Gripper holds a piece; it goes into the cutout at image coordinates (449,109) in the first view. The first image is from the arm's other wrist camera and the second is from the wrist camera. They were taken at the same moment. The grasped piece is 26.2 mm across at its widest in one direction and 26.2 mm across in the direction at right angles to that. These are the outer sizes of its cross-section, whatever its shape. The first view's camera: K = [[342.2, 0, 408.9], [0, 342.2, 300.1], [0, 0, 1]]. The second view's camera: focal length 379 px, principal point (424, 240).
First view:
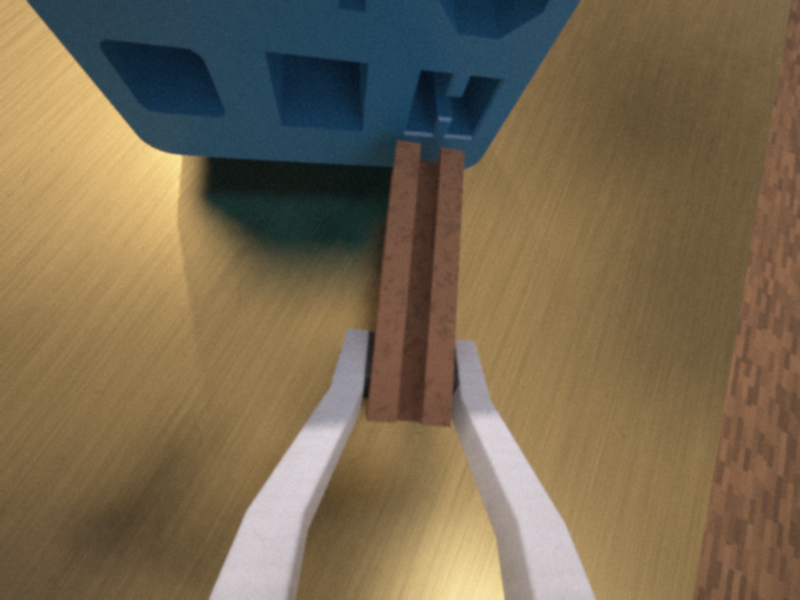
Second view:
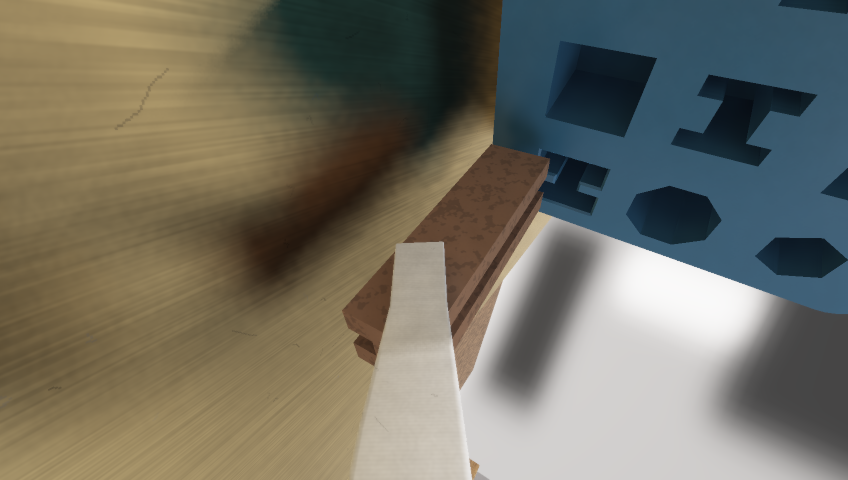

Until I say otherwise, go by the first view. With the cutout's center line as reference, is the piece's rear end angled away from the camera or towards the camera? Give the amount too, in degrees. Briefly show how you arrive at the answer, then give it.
Tip at (425, 166)
50 mm back along its center line: (415, 280)
If it were straight, that would be at (435, 282)
The difference has a component of 1.8 px towards the camera
At about 0.74 px/mm, that's 1.8 / 0.74 = 2.4 mm
Its rear end leans asin(2.4 / 50) = 3° that way, so its tip points away from the camera
Final answer: Towards, 3 deg
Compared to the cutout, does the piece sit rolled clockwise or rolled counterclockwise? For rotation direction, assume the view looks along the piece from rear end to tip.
Counterclockwise
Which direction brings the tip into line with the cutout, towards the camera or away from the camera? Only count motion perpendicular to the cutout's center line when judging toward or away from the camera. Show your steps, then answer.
The first view: tip at (425, 166), cutout at (449, 109)
The second view: tip at (516, 176), cutout at (566, 183)
Let g be the gap along the axis, d the offset away from the first view's camera, and s the offset to the right in the first view
s ≈ -11.7 mm
In the first view it looks 18.9 mm out along the axis: 0.75 g + 0.66 d + 0.03 s = 18.9
In the second view it looks -20.5 mm across the axis (right is positive): -0.89 d + 0.45 s = -20.5
Solving: g = 10.6 mm, d = 17.1 mm
Final answer: Towards
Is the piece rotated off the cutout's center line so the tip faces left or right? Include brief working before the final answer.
Tip at (425, 166)
50 mm back along its center line: (415, 280)
If it were straight, that would be at (435, 282)
The difference has a component of 19.4 px left
At about 2.61 px/mm, that's 19.4 / 2.61 = 7.4 mm
Its rear end leans asin(7.4 / 50) = 9° that way, so its tip points right
Final answer: Right
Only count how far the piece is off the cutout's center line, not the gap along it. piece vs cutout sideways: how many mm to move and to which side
11.7 mm, right
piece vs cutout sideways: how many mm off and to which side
11.7 mm, left
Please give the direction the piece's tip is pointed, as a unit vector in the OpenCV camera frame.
[0.08, -0.97, 0.25]
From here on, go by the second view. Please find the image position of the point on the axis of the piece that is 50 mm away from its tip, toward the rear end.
(464, 247)
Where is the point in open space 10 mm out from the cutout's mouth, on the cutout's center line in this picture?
(558, 198)
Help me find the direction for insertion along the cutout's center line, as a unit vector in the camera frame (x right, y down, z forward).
[0.51, -0.72, 0.47]
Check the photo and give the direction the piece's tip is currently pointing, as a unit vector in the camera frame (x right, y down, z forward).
[0.52, -0.62, 0.59]
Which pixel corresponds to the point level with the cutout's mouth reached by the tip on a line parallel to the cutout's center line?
(525, 161)
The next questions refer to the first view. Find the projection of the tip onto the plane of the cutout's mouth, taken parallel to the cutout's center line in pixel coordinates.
(423, 144)
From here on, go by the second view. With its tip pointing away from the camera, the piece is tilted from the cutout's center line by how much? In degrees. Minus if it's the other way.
9
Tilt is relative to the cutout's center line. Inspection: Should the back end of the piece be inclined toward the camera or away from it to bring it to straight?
The back end should be inclined 9° away from the camera.
